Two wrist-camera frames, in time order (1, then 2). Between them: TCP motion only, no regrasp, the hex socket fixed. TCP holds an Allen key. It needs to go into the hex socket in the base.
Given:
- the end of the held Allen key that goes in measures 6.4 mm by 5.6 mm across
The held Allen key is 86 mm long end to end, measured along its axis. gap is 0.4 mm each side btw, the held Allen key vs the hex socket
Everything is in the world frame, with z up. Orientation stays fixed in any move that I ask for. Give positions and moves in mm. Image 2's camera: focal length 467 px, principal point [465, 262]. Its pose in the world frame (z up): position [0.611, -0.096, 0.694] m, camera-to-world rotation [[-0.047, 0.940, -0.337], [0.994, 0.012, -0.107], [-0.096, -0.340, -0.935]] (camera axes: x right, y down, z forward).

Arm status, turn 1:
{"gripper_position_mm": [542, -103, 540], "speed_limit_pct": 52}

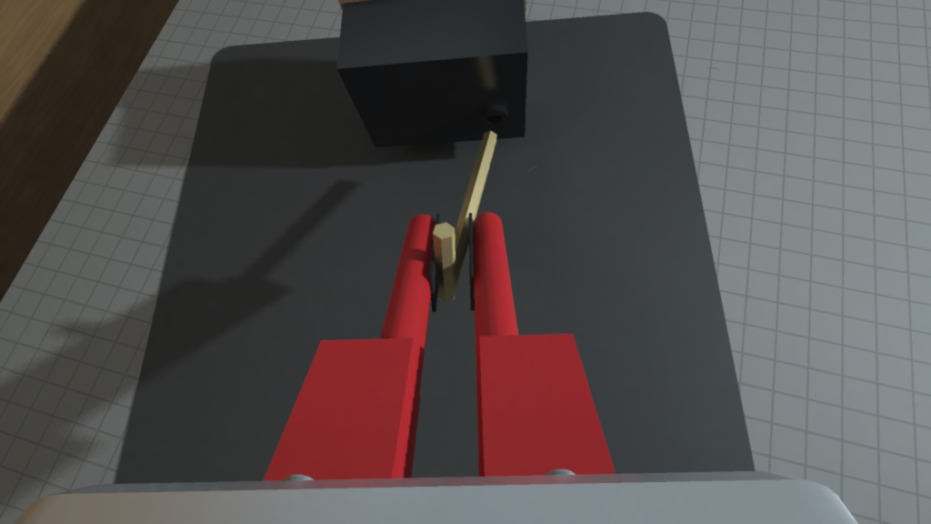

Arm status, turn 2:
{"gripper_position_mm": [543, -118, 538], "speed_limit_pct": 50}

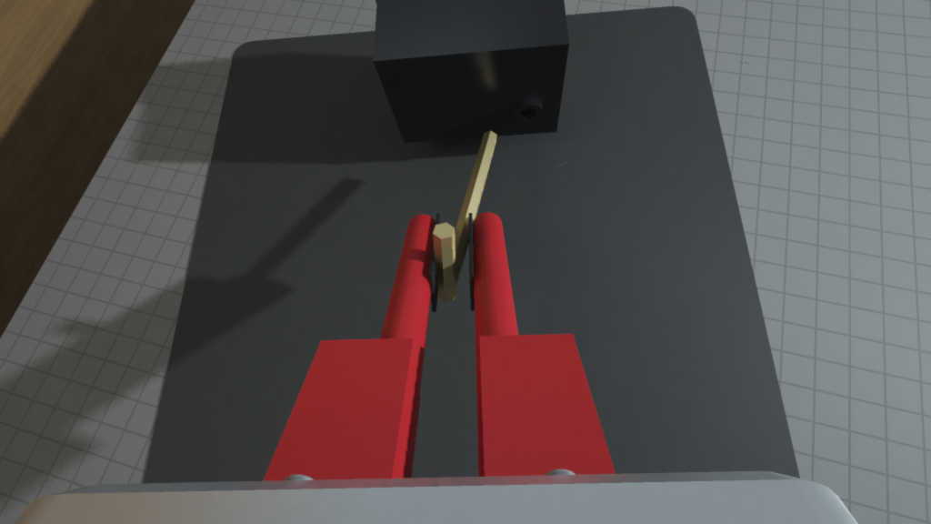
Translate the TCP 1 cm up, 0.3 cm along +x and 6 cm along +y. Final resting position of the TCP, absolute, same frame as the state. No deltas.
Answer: [546, -58, 548]

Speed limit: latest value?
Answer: 50%
